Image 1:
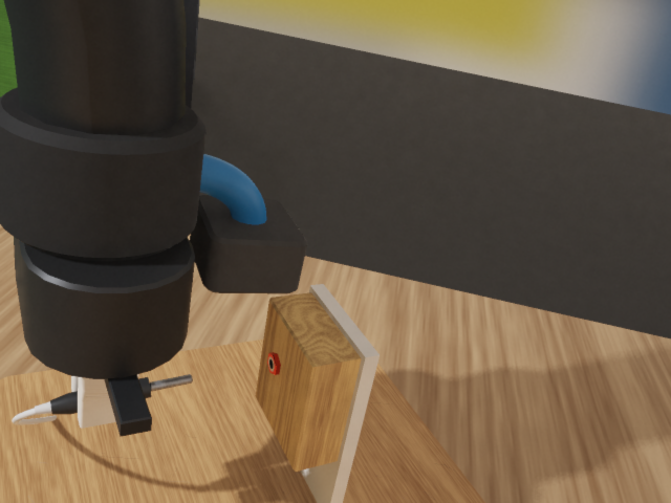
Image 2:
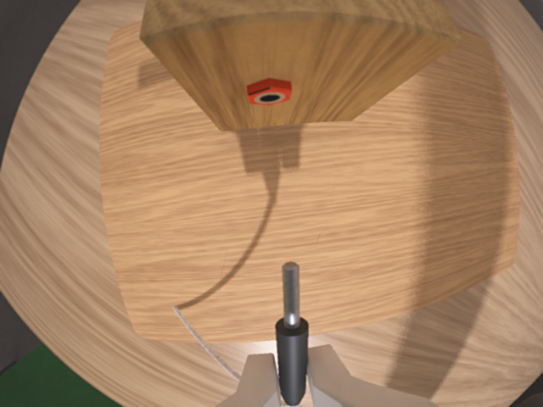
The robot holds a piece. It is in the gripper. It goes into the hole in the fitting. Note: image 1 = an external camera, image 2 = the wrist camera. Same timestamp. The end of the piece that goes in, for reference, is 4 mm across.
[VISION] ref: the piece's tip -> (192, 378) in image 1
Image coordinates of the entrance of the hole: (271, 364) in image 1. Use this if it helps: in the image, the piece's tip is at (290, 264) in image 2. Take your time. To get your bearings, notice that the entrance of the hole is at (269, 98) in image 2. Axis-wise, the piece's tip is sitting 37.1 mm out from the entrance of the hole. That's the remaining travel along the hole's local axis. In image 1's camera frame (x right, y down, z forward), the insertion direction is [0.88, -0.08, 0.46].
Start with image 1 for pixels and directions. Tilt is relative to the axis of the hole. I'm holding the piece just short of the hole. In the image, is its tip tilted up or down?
Up
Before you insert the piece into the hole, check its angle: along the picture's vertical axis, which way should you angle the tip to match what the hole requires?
Down
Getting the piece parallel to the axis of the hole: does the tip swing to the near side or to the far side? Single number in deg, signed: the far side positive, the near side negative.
6
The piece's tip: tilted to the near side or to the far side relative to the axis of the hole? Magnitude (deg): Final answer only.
6° to the near side
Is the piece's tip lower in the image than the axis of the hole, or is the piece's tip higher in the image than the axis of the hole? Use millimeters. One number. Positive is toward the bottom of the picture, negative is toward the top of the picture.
0
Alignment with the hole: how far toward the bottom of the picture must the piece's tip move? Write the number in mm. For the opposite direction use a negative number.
0
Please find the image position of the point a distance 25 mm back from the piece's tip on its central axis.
(132, 390)
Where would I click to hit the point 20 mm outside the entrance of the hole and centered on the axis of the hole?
(229, 371)
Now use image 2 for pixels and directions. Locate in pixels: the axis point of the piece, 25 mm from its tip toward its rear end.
(292, 344)
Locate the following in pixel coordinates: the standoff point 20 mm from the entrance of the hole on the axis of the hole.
(279, 187)
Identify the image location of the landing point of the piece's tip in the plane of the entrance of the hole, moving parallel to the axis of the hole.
(272, 97)
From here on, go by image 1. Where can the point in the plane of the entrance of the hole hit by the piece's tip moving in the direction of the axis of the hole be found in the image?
(271, 364)
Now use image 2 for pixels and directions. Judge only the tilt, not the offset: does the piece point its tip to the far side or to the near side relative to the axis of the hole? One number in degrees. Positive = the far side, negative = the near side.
-6
